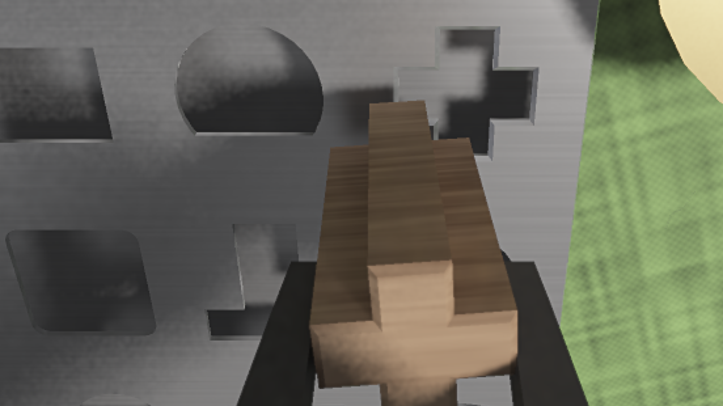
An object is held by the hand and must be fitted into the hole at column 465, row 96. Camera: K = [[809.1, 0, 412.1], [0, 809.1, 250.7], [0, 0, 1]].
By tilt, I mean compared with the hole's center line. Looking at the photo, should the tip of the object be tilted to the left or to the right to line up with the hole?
To the right.
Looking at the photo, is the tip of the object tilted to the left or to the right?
To the left.
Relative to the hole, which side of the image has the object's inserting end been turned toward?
Left
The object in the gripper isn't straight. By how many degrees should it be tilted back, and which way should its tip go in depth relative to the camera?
3°, tip toward the camera
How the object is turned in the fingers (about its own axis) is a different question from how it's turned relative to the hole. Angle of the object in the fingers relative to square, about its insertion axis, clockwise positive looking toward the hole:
-3°
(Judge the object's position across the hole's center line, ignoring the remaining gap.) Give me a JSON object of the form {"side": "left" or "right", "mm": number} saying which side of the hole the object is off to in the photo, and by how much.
{"side": "left", "mm": 14.1}
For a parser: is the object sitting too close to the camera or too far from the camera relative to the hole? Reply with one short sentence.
It is too far from the camera.
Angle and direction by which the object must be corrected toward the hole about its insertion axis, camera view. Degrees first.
3° clockwise
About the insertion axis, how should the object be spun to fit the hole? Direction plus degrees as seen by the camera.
CW 3°
